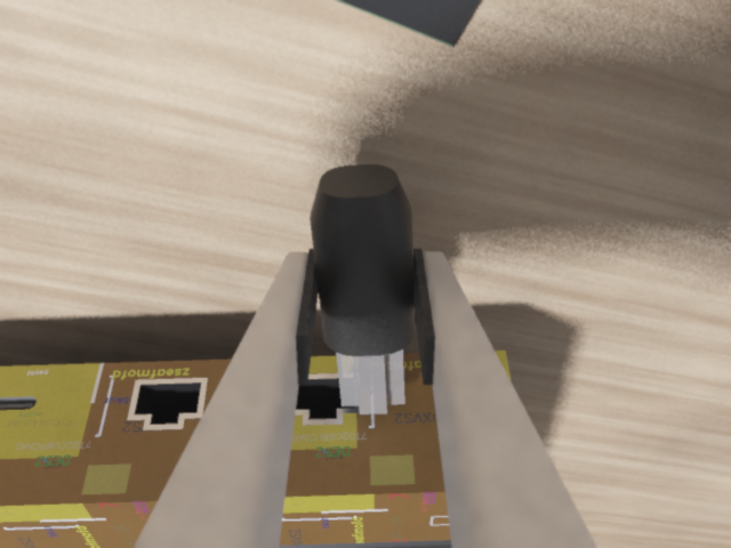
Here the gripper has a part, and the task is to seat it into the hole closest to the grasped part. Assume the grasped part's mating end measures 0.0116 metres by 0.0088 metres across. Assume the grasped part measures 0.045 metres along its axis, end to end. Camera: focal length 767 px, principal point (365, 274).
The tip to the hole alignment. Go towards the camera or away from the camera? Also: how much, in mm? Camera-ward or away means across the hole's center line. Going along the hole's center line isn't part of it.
1.4 mm away
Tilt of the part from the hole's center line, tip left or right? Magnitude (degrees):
1.2 degrees right
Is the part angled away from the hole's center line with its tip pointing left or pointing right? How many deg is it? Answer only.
1.2 degrees right
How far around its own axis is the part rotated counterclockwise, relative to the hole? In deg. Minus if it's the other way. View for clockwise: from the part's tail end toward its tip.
-1.5
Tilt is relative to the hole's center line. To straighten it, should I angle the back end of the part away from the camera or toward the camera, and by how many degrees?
Toward the camera, 12.5 degrees
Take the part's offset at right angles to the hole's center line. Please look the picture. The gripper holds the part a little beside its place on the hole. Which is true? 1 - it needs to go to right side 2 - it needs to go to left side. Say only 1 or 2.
2
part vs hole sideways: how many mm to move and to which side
9.5 mm, left
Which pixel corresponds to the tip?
(373, 393)
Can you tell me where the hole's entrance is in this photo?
(323, 393)
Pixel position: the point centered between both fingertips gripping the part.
(365, 269)
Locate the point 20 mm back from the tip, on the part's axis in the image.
(367, 310)
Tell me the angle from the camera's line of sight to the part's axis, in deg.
45.3
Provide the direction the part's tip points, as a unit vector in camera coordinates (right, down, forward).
[0.06, 0.81, 0.59]
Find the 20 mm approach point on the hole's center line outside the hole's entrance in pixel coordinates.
(315, 329)
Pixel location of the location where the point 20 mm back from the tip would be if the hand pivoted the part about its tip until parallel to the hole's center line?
(371, 328)
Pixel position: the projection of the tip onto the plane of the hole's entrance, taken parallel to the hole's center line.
(373, 396)
